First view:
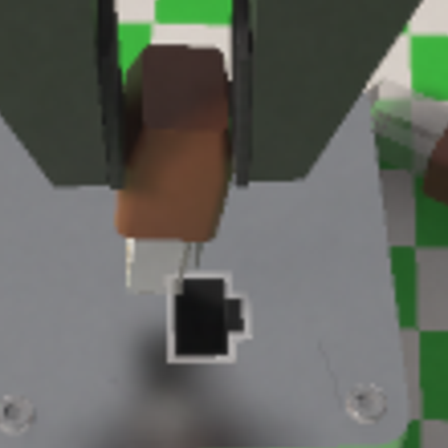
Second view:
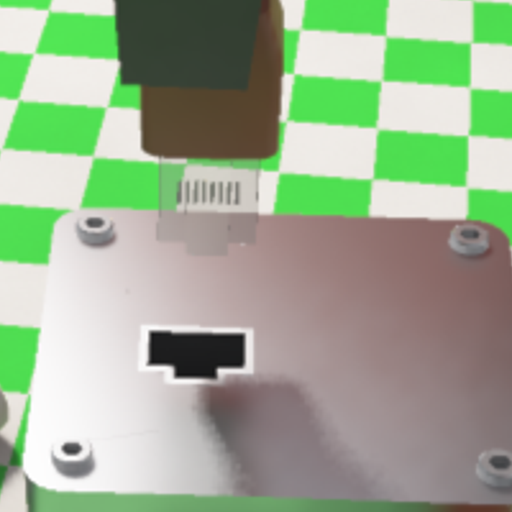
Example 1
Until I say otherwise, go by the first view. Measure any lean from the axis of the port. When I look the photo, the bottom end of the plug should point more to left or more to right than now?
right
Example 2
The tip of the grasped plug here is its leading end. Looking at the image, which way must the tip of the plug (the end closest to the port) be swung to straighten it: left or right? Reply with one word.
right
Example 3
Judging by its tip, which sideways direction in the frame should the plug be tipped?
Right
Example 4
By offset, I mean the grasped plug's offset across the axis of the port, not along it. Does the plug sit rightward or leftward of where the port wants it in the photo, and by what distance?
Leftward, 5.9 mm
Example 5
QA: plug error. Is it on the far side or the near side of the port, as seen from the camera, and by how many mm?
Far side, 0.9 mm
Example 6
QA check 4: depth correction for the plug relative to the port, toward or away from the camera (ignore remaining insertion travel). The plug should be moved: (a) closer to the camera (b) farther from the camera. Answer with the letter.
a
